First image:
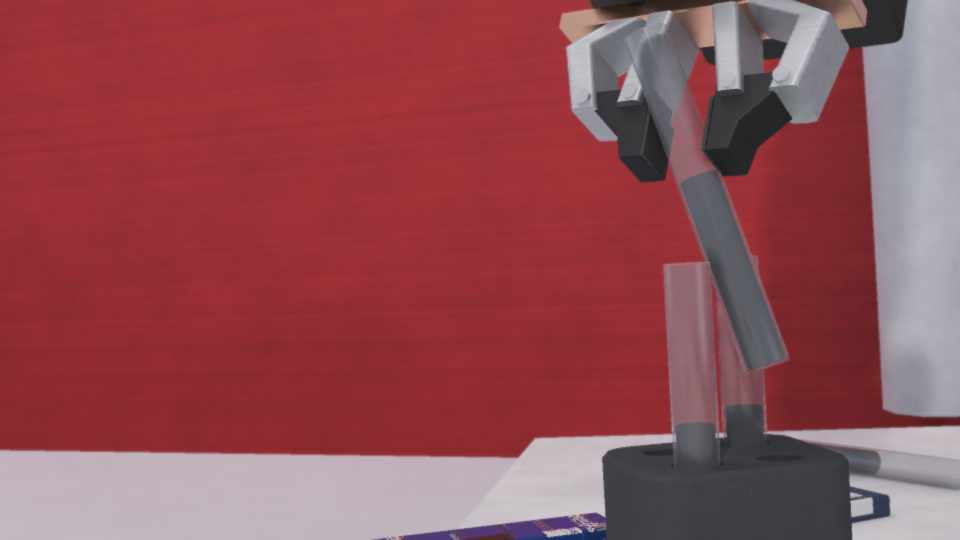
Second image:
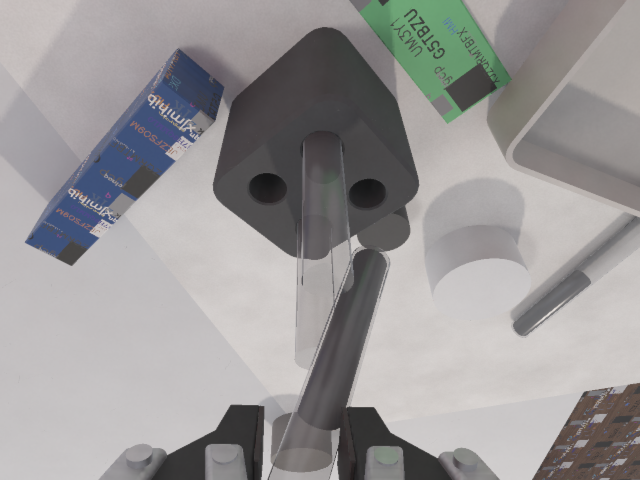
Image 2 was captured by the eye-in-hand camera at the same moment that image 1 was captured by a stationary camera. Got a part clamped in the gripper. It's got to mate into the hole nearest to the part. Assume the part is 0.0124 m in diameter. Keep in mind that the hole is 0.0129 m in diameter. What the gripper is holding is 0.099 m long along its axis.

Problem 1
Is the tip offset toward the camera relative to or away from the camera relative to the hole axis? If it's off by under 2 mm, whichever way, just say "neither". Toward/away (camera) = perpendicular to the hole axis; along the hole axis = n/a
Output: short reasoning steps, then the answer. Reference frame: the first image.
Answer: The first image: tip at (768, 367), hole at (780, 456)
The second image: tip at (371, 258), hole at (367, 194)
Let g be the gap along the axis, d the offset away from the first image's camera, and s the offset to the right in the first image
s ≈ -2.1 mm
In the first image it looks 23.9 mm out along the axis: 0.98 g + 0.18 d = 23.9
In the second image it looks 19.8 mm out along the axis: 0.63 g - 0.77 d - 0.08 s = 19.8
Solving: g = 25.3 mm, d = -4.8 mm
Answer: Toward

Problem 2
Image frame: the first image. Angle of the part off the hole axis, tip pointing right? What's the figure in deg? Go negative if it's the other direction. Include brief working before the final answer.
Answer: Tip at (768, 367)
50 mm back along its center line: (704, 194)
If it were straight, that would be at (758, 181)
The difference has a component of 54.7 px left
At about 3.75 px/mm, that's 54.7 / 3.75 = 14.6 mm
Its back end leans asin(14.6 / 50) = 17° that way, so its tip points right
Answer: 17

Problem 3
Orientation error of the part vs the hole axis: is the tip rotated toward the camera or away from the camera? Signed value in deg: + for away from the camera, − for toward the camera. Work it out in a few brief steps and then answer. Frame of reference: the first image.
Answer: If it were straight, the part would be seen about 83° from end-on
It's seen about 91° from end-on
Its back end leans 91 - 83 = 8° away from the camera, so its tip points toward the camera
Answer: -8
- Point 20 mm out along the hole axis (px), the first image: (776, 383)
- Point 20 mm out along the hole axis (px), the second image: (373, 235)
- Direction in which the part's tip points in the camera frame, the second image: [0.30, -0.64, 0.71]
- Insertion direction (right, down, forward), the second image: [-0.02, -0.70, 0.72]
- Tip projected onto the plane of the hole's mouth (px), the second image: (364, 206)
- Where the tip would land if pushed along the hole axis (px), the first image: (772, 460)

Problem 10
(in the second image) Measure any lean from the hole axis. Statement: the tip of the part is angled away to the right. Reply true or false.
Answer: true
